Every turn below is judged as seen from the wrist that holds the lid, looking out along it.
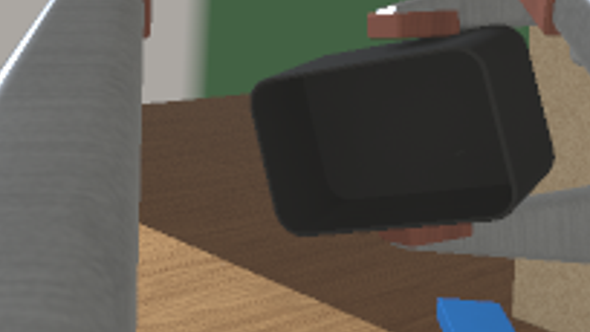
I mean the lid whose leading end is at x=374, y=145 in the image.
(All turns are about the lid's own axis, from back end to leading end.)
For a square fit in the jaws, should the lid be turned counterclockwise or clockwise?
counterclockwise

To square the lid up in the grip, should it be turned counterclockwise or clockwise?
counterclockwise
